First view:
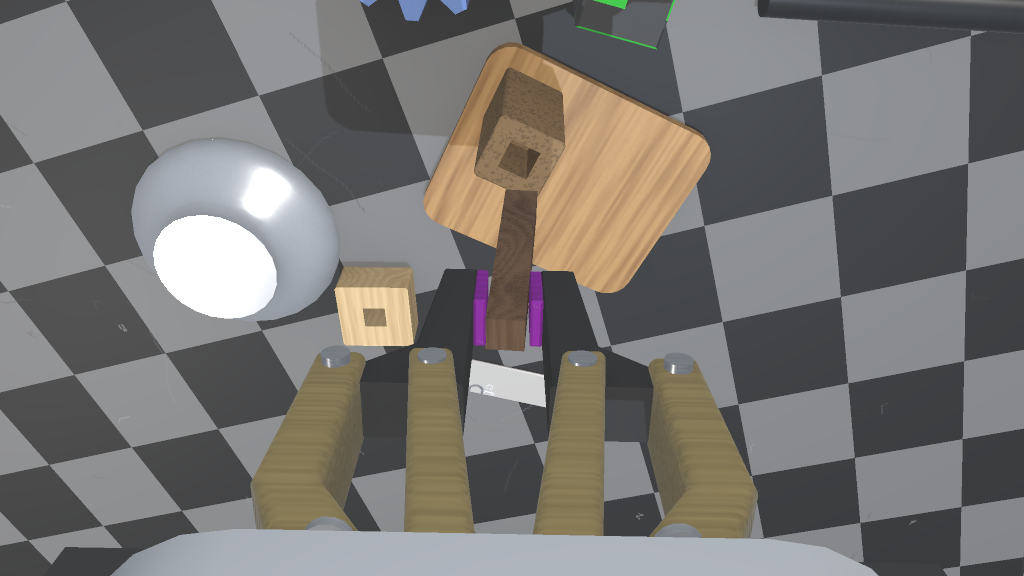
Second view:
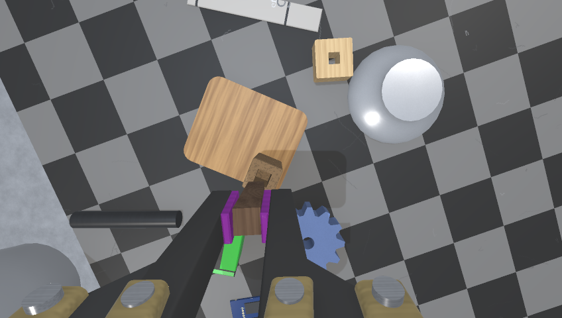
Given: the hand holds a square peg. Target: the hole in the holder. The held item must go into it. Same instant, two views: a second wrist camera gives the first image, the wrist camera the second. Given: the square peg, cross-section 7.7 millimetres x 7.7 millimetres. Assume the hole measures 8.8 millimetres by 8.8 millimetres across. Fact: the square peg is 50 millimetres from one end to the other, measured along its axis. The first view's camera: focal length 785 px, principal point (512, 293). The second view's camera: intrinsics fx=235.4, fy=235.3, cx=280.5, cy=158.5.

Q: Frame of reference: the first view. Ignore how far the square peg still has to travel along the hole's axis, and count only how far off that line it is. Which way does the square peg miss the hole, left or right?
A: right

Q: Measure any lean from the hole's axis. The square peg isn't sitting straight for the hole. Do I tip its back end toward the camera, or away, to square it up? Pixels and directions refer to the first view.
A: Toward

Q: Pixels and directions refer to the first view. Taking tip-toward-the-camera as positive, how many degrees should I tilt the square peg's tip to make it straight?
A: -3 degrees

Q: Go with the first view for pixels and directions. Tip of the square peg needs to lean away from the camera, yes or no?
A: Yes

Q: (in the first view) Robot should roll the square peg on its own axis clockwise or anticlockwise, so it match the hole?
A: clockwise

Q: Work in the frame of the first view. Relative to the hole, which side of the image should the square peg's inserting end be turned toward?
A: Left
